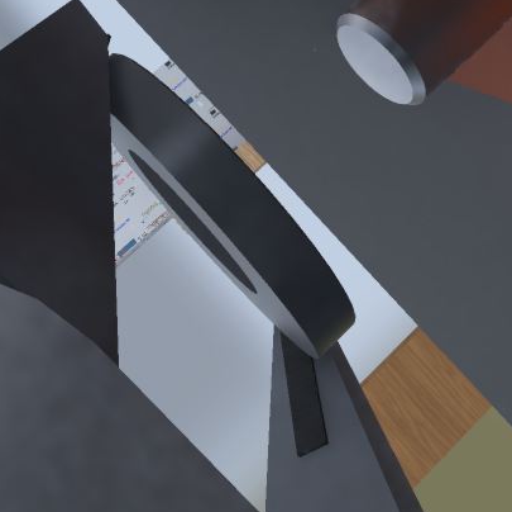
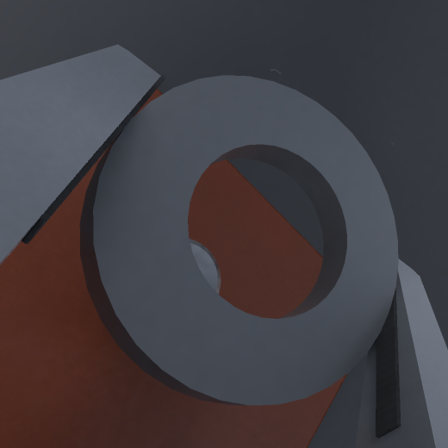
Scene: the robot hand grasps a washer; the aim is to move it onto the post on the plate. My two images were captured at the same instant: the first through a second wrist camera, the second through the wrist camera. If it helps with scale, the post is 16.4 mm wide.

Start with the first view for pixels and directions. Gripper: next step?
It's lined up and straight, so guide it straight on.
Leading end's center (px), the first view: x=227, y=188
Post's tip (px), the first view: x=373, y=65
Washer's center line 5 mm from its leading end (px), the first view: x=200, y=213
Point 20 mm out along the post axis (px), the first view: x=269, y=161
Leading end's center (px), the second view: x=254, y=237
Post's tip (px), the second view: x=181, y=278
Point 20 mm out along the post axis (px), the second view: x=229, y=259
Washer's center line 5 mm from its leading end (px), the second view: x=270, y=230
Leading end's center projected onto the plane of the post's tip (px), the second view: x=188, y=266
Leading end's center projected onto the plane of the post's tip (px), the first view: x=364, y=64
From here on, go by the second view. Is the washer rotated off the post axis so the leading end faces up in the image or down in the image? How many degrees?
0.0 degrees
